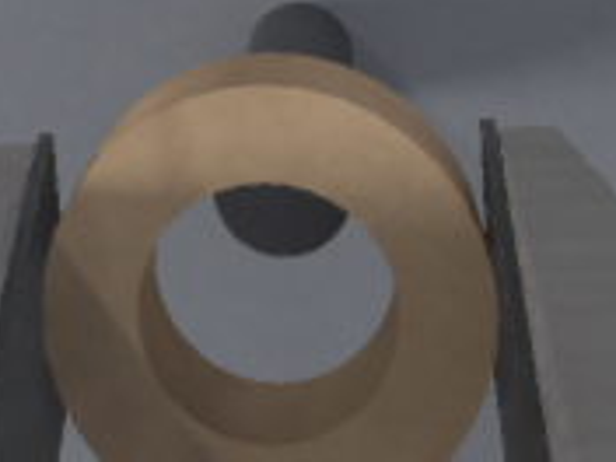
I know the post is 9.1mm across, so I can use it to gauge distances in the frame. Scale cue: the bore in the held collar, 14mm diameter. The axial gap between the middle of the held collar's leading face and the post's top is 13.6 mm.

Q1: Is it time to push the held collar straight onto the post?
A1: Yes. It's lined up and straight, so guide it straight on.
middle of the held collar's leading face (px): (275, 261)
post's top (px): (283, 186)
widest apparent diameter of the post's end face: 144 px
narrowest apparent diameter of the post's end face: 139 px
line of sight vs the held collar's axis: 13.8°
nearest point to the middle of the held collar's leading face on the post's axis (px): (276, 236)
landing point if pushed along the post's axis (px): (281, 209)
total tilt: 0.2°
